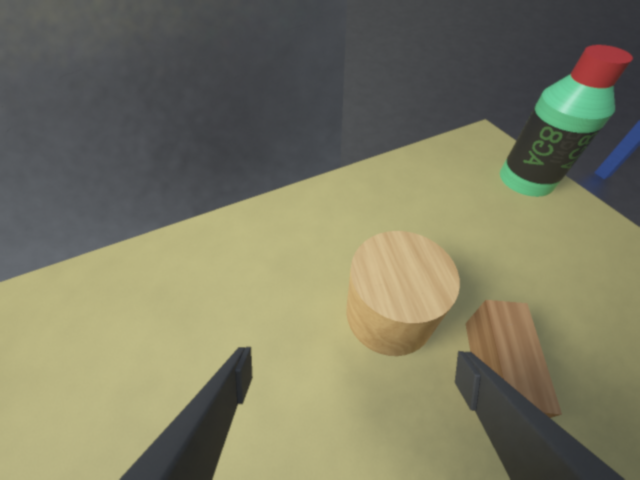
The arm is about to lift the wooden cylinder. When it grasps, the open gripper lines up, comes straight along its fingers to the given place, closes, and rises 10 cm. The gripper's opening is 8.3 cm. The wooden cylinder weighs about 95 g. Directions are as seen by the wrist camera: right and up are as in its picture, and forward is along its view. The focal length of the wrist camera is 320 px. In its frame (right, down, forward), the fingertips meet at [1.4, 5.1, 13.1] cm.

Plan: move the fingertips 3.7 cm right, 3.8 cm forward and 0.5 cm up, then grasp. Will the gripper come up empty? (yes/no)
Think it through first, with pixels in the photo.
Open fingertips: [336, 325] and [494, 328]
Their height above the table: 4.9 cm
Way in: clear.
The fingers overlap it by 0.4 cm from their tips.
They meet a corner or a slope.
That's too steep for friction to hold.
Answer: yes
